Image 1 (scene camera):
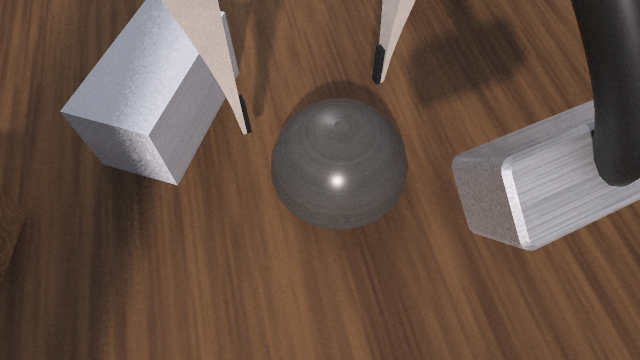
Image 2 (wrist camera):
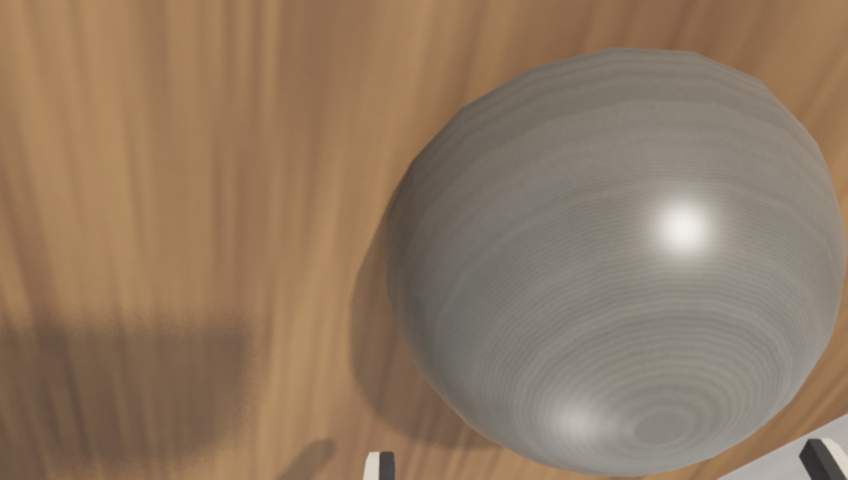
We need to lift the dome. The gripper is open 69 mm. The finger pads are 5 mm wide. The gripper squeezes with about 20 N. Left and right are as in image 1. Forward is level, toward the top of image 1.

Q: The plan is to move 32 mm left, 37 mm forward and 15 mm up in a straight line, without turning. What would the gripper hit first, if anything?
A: The box
